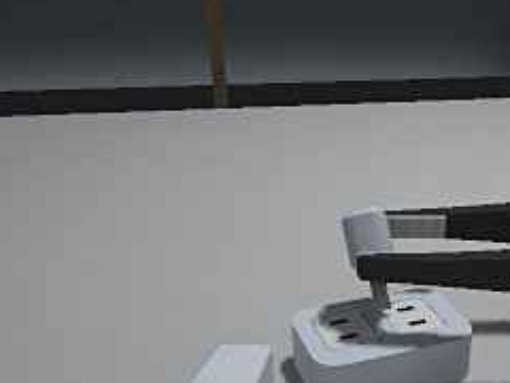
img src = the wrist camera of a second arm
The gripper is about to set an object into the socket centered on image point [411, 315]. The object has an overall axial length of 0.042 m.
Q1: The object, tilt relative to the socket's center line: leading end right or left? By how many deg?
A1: Right, 13.1°

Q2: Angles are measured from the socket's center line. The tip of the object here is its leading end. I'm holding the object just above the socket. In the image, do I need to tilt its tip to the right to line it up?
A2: No

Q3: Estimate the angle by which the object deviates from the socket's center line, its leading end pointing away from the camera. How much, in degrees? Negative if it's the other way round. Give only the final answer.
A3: -30.6

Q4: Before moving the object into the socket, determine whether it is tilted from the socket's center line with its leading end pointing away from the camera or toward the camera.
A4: Toward

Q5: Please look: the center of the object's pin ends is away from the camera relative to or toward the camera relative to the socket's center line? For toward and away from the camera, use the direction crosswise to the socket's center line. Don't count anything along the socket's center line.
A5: Toward

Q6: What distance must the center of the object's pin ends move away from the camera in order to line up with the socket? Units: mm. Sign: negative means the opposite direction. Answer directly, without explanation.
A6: 5.8

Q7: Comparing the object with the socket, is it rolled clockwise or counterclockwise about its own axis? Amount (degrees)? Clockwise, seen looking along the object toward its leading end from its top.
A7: Unclear from this view: probably between 40.0° clockwise and 10.0° clockwise. A closer look or another angle would help.

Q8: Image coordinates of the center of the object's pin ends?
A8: [384, 310]

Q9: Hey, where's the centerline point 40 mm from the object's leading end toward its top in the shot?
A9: [364, 218]

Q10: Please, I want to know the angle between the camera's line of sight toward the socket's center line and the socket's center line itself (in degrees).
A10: 60.0°

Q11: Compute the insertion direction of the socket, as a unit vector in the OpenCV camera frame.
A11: [-0.03, 0.87, 0.49]

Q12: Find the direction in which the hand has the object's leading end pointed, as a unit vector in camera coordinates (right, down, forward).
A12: [0.21, 0.98, -0.02]

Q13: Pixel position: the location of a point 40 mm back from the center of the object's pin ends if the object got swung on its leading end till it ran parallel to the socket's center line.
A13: [384, 223]

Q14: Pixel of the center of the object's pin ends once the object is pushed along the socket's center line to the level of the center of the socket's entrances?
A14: [383, 322]

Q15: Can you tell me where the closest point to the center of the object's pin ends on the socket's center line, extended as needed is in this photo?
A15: [411, 304]
